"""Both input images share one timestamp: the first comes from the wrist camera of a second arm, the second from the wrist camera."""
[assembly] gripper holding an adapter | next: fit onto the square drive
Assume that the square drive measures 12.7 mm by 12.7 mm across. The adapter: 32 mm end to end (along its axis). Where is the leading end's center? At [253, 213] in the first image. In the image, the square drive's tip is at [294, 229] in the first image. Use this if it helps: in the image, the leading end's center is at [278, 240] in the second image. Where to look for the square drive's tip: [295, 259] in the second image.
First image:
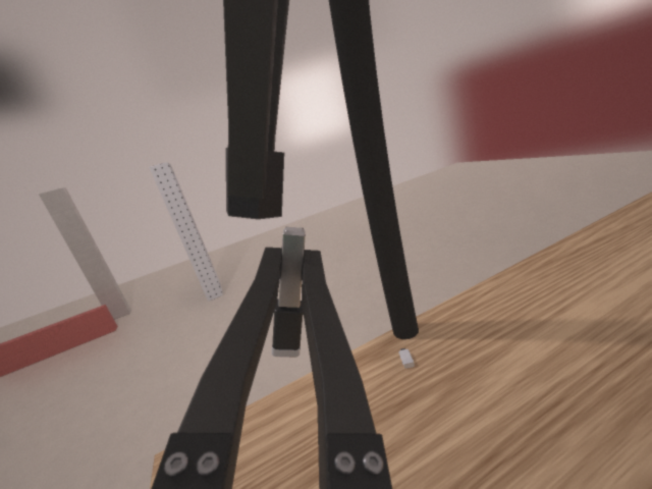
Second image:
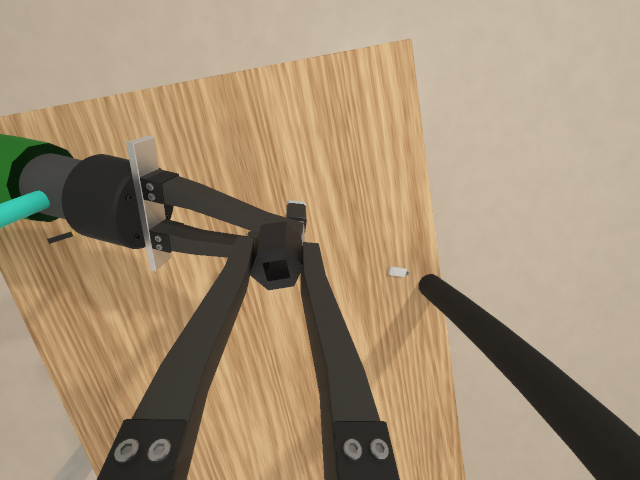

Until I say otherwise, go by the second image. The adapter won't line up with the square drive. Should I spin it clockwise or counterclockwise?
Spin it 15.9° clockwise.
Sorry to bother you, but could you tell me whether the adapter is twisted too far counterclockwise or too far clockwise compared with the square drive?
Counterclockwise
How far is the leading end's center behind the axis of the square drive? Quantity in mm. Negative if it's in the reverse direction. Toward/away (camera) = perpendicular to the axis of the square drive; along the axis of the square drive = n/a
-22.1
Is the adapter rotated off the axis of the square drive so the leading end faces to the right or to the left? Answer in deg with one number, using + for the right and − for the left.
-1.1
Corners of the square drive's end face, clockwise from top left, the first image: [285, 226], [303, 227], [303, 231], [284, 230]
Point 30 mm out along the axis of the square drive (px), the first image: [298, 175]
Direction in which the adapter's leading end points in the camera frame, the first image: [-0.08, 0.96, 0.26]
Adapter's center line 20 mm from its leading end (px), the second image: [277, 258]
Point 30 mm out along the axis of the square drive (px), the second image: [295, 288]
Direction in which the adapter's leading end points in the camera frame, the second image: [-0.09, -0.53, 0.85]
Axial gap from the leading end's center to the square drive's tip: 9.7 mm
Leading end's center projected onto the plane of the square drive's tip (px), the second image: [278, 232]
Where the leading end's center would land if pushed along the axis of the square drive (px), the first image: [253, 232]
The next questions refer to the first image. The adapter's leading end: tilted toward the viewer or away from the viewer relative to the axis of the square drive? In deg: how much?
Toward, 1.1°
